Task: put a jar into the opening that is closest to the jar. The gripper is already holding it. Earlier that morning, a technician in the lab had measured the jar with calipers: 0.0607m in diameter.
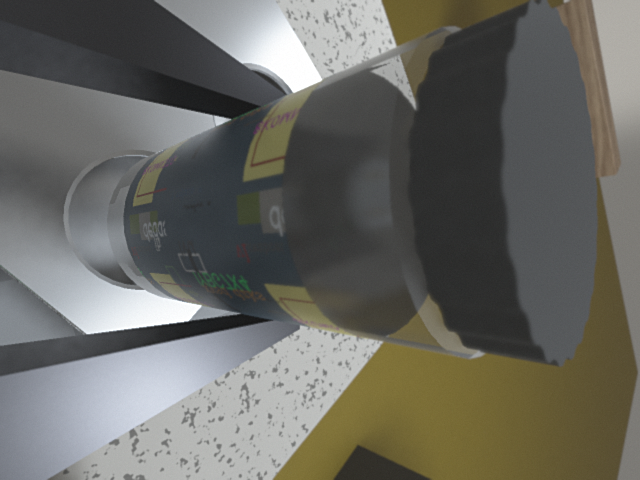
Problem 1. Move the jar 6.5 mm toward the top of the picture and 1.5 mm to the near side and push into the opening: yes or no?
No. Swing the jar's back end 2 degrees toward the top of the picture and 3 degrees to the near side, pivoting on its leading end. Then make that move, and guide it straight in.
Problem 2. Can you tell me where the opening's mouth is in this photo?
[146, 219]
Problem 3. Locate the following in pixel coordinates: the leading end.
[186, 225]
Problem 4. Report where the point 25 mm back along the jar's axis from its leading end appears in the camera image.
[218, 222]
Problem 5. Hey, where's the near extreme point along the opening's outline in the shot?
[72, 236]
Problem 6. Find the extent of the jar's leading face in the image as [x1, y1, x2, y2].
[111, 156, 244, 294]
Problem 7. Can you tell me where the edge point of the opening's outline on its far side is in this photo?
[206, 206]
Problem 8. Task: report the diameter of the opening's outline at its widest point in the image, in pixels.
140
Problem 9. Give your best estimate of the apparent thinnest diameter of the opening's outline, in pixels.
130
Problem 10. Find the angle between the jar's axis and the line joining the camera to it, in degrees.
26
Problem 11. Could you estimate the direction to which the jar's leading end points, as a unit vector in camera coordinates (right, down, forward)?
[-0.71, 0.02, 0.70]
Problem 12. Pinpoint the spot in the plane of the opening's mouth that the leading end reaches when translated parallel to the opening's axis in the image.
[153, 231]
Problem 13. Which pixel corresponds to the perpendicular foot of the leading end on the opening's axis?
[178, 211]
